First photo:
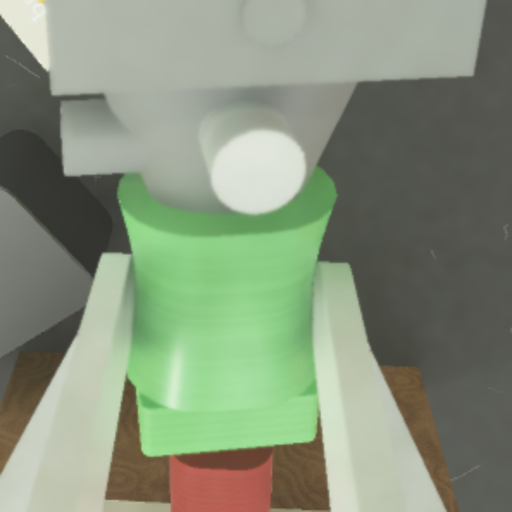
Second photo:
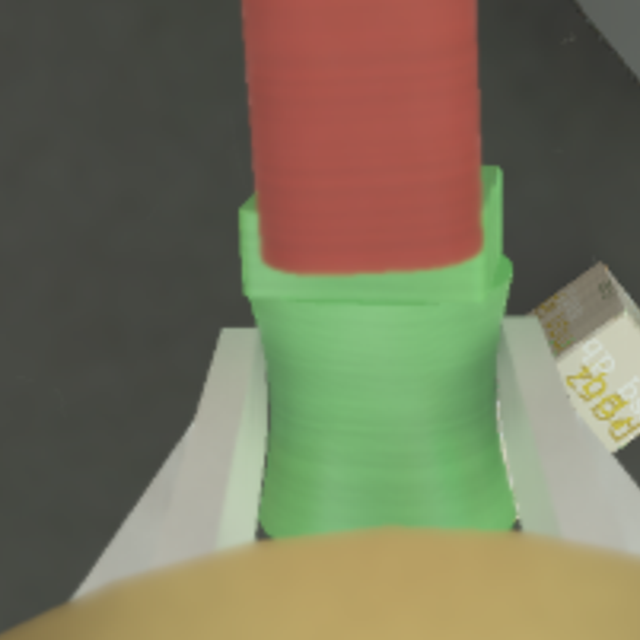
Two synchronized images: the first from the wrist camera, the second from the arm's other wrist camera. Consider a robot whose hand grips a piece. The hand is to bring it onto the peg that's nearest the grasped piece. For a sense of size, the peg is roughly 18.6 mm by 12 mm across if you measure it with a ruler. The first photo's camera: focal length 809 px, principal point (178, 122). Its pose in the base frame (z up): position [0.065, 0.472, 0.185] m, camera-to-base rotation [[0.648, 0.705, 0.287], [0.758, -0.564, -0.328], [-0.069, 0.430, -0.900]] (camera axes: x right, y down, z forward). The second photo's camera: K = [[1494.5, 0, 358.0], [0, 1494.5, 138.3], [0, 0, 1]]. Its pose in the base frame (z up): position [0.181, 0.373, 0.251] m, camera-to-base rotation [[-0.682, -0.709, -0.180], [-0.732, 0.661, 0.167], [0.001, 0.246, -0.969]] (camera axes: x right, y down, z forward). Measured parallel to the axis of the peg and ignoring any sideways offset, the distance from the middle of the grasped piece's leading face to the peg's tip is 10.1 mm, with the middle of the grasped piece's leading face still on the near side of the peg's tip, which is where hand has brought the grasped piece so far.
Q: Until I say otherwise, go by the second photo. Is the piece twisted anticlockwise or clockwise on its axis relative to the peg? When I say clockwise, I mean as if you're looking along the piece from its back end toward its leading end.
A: Anticlockwise
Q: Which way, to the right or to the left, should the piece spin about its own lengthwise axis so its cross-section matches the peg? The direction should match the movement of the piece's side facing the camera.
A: Right
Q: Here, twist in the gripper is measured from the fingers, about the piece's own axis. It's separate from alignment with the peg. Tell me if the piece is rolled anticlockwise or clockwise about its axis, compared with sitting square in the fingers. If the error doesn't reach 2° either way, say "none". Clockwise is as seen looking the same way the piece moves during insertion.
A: Anticlockwise
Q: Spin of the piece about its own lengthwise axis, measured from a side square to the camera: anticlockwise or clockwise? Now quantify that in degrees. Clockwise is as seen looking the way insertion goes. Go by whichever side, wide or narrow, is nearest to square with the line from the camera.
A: Anticlockwise, 11°
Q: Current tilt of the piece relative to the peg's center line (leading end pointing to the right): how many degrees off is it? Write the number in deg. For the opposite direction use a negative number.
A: +1
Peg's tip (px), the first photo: (221, 442)
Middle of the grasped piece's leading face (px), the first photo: (220, 399)
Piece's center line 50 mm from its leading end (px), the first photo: (228, 141)
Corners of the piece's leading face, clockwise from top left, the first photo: (133, 361), (286, 349), (317, 442), (142, 458)
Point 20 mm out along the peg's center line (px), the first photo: (222, 354)
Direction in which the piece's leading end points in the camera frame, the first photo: [0.00, 0.90, 0.44]
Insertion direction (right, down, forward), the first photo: [0.01, 0.90, 0.43]
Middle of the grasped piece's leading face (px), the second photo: (374, 187)
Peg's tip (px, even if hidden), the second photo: (367, 104)
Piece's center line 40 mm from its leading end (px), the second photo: (386, 492)
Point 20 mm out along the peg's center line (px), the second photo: (376, 265)
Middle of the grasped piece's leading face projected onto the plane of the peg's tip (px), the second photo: (369, 104)
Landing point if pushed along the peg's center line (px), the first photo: (219, 442)
